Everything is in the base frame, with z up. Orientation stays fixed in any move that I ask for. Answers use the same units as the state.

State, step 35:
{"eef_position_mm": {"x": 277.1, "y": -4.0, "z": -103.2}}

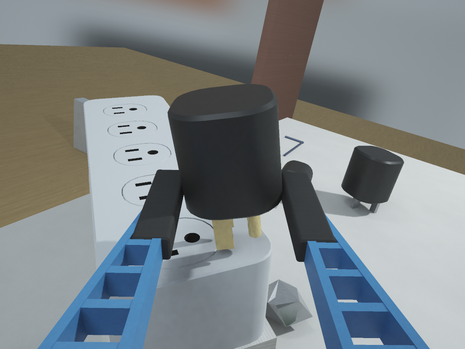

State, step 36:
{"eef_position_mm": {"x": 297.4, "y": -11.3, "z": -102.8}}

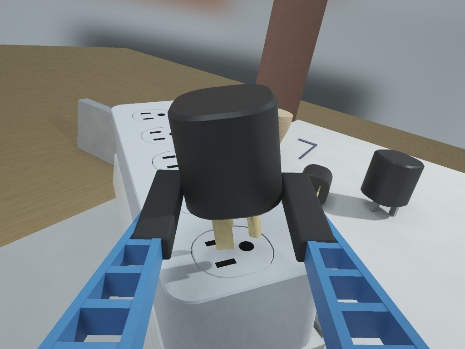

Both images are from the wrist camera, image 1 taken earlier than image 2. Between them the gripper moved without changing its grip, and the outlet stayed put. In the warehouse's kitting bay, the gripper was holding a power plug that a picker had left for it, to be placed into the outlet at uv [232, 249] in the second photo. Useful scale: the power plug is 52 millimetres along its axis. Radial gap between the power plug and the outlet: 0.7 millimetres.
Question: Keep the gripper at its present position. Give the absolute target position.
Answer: {"x": 297.4, "y": -11.3, "z": -102.8}
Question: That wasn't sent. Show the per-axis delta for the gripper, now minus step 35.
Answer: {"x": 20.3, "y": -7.3, "z": 0.4}
